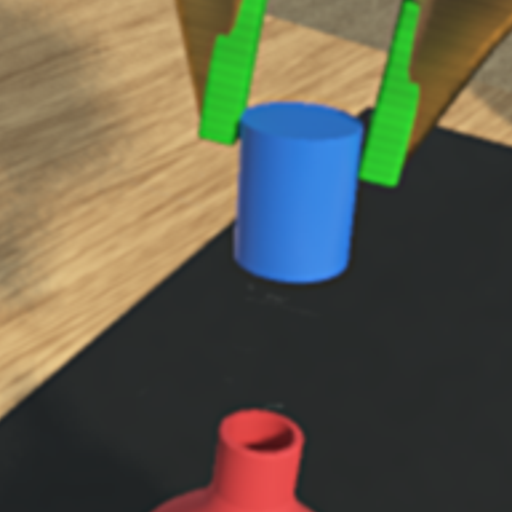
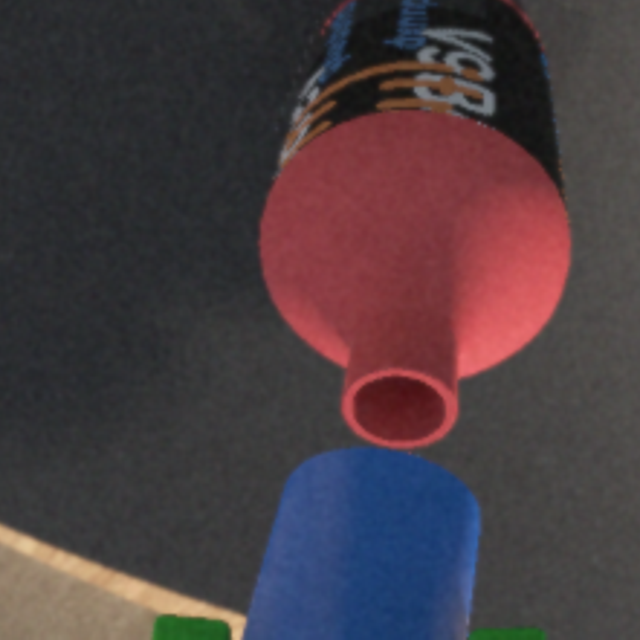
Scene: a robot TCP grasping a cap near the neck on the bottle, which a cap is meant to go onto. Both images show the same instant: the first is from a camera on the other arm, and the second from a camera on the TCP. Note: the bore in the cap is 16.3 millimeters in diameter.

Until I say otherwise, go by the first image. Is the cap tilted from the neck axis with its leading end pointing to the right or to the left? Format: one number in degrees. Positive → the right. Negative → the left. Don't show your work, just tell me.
+4
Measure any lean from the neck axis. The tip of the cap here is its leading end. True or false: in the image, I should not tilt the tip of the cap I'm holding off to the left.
False
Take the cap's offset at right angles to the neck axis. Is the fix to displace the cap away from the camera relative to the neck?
No
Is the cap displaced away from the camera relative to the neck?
Yes
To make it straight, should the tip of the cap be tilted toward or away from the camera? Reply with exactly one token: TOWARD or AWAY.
TOWARD
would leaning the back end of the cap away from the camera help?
yes
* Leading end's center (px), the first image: x=290, y=257
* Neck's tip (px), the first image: x=261, y=432
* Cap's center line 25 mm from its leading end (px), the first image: x=301, y=122
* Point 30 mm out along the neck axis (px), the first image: x=284, y=284
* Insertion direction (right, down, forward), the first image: [-0.15, 0.87, 0.47]
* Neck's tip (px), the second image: x=398, y=409
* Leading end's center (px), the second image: x=381, y=509
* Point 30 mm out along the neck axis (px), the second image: x=380, y=587
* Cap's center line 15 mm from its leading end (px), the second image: x=358, y=625
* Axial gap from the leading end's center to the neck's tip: 29 mm
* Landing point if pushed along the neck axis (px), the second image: x=400, y=334
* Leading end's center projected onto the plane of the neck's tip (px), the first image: x=268, y=395
